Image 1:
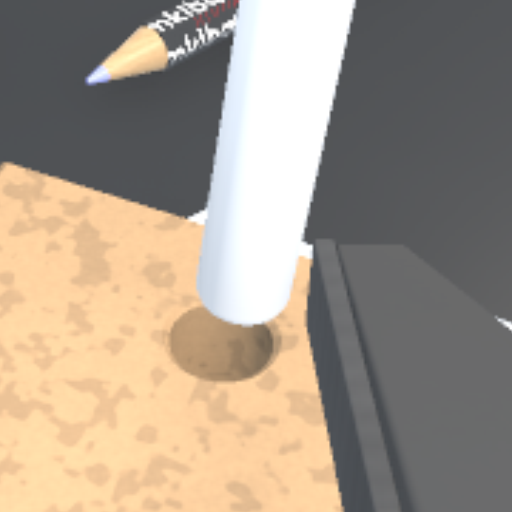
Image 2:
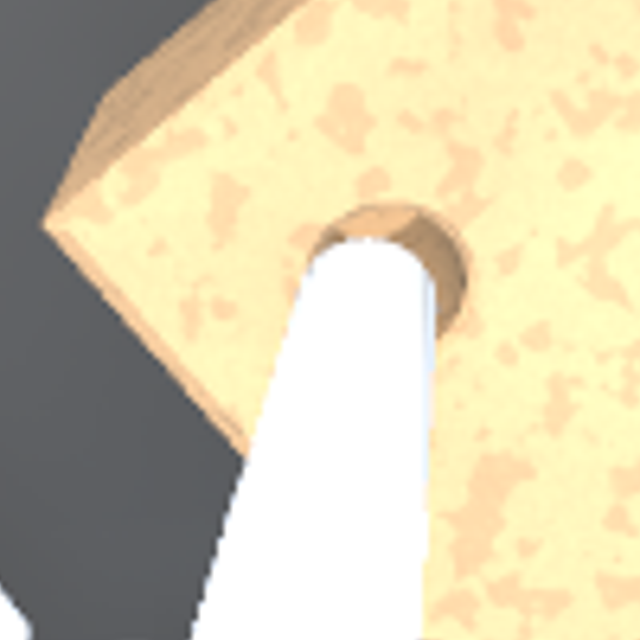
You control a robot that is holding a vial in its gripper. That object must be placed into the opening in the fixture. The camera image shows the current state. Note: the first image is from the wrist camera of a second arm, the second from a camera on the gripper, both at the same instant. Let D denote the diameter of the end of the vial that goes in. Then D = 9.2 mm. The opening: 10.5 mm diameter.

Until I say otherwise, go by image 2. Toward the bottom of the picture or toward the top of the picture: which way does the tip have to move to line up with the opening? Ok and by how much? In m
down, 0.0002 m

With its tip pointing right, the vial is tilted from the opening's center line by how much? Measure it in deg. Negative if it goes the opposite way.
+5

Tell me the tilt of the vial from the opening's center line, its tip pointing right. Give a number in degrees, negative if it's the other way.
+5

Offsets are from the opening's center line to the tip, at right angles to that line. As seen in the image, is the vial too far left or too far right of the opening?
Too far left

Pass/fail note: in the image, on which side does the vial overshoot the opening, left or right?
Left
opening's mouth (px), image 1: [221, 336]
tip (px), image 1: [241, 294]
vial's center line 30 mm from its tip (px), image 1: [289, 37]
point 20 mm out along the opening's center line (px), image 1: [233, 187]
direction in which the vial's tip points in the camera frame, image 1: [-0.07, 0.76, 0.65]
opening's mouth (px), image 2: [390, 287]
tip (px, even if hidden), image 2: [367, 303]
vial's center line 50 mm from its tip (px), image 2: [318, 576]
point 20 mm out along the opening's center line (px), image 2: [405, 366]
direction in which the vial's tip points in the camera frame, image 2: [0.08, -0.36, 0.93]
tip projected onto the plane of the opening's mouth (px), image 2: [364, 284]
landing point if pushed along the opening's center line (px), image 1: [237, 332]

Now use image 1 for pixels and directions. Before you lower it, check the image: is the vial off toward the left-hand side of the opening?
No

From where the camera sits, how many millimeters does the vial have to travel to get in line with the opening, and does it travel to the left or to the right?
1.6 mm, to the left
